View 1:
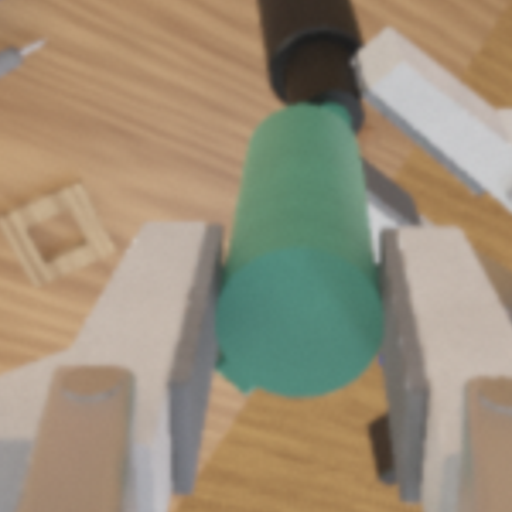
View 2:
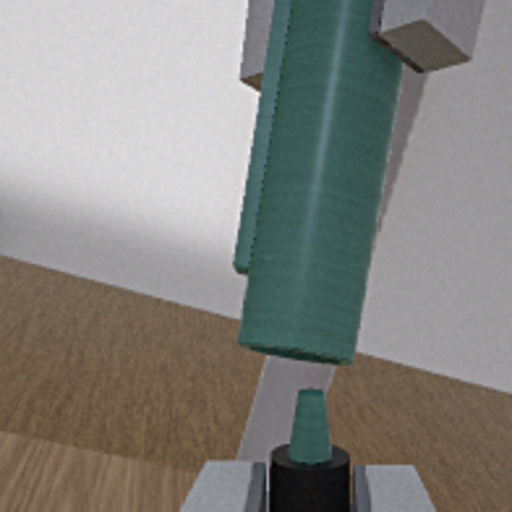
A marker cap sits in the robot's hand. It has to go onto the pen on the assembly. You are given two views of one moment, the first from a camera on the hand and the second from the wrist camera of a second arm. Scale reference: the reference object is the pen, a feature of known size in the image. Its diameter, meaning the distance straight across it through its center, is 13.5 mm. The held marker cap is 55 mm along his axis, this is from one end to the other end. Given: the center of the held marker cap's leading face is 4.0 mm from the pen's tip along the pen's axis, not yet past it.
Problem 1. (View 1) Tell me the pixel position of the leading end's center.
x=302, y=159

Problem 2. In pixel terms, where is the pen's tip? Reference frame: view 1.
x=337, y=154

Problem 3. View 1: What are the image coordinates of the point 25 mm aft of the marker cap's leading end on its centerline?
x=301, y=218

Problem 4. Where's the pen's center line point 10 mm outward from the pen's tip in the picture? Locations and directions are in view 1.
x=346, y=193

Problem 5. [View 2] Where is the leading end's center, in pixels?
x=295, y=355

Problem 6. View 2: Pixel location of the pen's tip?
x=311, y=392

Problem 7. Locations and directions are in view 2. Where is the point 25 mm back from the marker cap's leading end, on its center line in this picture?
x=322, y=190

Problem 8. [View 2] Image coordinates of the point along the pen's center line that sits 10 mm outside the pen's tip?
x=313, y=324

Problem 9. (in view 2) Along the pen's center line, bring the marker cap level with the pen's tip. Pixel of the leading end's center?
x=294, y=380

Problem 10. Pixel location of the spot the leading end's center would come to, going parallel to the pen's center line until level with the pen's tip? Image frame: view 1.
x=300, y=144

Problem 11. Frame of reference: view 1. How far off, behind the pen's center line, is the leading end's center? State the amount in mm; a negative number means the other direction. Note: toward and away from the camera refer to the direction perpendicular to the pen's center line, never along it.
-3.7

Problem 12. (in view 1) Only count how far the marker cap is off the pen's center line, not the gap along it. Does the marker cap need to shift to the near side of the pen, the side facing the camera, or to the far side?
far

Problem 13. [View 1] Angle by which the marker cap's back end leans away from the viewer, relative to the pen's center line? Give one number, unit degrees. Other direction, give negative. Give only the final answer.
-20

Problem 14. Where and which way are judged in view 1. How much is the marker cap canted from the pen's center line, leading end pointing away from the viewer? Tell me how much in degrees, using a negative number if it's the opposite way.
20

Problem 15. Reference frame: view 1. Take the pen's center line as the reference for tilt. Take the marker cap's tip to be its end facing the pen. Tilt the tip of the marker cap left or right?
Left

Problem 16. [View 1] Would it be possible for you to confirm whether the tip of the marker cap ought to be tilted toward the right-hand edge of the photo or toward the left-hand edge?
It ought to be tilted toward the left-hand edge.

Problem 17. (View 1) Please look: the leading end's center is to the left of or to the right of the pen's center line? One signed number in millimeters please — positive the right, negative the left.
-5.7
